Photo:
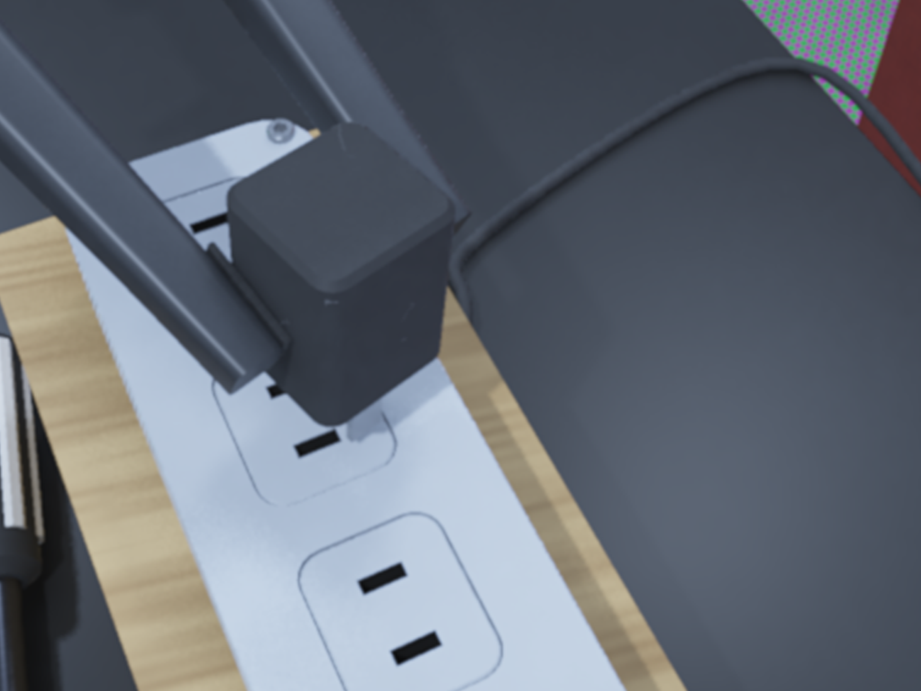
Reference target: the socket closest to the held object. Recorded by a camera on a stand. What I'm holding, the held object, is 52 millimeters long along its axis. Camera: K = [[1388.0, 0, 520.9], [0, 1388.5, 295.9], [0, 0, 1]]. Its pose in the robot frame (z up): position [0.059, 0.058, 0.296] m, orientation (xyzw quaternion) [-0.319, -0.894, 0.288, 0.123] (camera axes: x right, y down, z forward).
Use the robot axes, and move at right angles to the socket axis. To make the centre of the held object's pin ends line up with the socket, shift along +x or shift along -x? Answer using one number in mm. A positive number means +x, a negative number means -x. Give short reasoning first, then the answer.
Move right ≈ -6.0 mm, along [-0.88, 0.47, 0.00]
Move farther from the camera ≈ 1.4 mm, along [-0.47, -0.88, 0.00]
x: -6.0 × -0.88 + 1.4 × -0.47 = 4.6 mm
Final answer: 4.6
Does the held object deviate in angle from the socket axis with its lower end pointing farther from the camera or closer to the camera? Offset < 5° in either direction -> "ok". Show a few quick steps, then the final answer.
If it were straight, the held object would be seen about 32° from end-on
It's seen about 33° from end-on
Its rear end leans 33 - 32 = 1° farther from the camera, so its lower end points closer to the camera
Final answer: ok
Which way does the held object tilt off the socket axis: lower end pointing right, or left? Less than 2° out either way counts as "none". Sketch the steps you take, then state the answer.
Lower end at [338, 405]
50 mm back along its center line: [341, 206]
If it were straight, that would be at [313, 213]
The difference has a component of 29.4 px right
At about 7.29 px/mm, that's 29.4 / 7.29 = 4.0 mm
Its rear end leans asin(4.0 / 50) = 5° that way, so its lower end points left
Final answer: Left
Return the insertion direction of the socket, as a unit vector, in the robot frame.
[0.00, 0.00, -1.00]
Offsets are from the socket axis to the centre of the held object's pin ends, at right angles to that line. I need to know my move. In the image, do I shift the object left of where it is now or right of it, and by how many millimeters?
Left of it, 6.0 mm
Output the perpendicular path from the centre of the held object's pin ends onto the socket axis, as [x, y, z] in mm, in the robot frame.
[4.7, -4.1, 0.0]
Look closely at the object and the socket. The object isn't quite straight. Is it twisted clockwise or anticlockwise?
anticlockwise
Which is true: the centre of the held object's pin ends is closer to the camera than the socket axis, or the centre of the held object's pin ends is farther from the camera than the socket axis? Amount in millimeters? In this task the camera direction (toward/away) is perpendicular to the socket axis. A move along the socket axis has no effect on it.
Closer, 1.4 mm
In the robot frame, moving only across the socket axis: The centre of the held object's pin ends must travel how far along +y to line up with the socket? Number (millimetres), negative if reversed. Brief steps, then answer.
Move right ≈ -6.0 mm, along [-0.88, 0.47, 0.00]
Move farther from the camera ≈ 1.4 mm, along [-0.47, -0.88, 0.00]
y: -6.0 × 0.47 + 1.4 × -0.88 = -4.1 mm
Final answer: -4.1
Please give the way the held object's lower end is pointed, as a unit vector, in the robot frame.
[0.08, -0.03, -1.00]
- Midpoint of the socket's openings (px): [303, 413]
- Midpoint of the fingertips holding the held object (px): [354, 301]
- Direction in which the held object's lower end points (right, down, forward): [-0.11, 0.61, 0.78]
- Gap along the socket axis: 3.0 mm
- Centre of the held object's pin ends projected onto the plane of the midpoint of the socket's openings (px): [339, 415]
